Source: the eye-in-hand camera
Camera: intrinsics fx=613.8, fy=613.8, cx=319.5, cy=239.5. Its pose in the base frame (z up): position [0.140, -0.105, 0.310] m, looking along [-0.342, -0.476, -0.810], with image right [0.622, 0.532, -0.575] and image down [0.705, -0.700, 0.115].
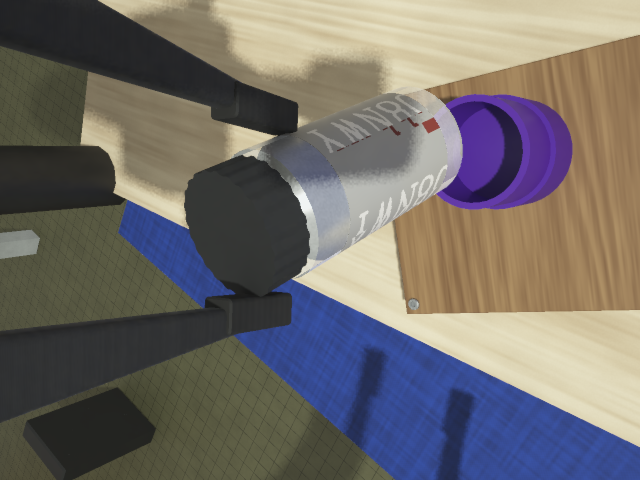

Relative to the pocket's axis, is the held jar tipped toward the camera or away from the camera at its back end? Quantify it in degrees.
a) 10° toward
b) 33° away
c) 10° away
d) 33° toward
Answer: c

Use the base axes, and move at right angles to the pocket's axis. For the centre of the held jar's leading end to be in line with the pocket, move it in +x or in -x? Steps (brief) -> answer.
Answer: Move down in the image ≈ 4.0 mm, along [0.63, -0.78, 0.00]
Move away from the camera ≈ -4.7 mm, along [-0.78, -0.63, 0.00]
x: 4.0 × 0.63 + -4.7 × -0.78 = 6.2 mm
So: +x

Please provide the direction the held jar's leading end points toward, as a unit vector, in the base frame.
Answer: [-0.07, 0.34, -0.94]

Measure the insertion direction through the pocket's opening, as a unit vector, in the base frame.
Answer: [0.00, 0.00, -1.00]

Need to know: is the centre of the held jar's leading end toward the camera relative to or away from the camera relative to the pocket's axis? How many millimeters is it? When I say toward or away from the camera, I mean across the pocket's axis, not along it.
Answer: Away, 4.7 mm

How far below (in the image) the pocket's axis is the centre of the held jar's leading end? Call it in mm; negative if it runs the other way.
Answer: -4.0

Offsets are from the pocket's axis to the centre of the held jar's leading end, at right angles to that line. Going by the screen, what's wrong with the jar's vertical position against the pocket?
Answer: It's high

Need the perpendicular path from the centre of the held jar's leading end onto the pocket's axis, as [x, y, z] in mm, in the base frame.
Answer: [6.1, -0.1, 0.0]

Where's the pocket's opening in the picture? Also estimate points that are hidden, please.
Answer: [472, 152]

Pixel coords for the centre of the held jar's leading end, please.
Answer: [417, 140]

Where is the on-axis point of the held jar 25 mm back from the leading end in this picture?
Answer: [371, 163]

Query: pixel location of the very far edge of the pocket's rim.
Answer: [426, 151]

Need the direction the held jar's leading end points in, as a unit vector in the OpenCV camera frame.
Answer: [0.68, -0.39, 0.62]

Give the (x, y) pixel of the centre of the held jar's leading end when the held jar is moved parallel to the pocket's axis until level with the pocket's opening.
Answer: [461, 141]
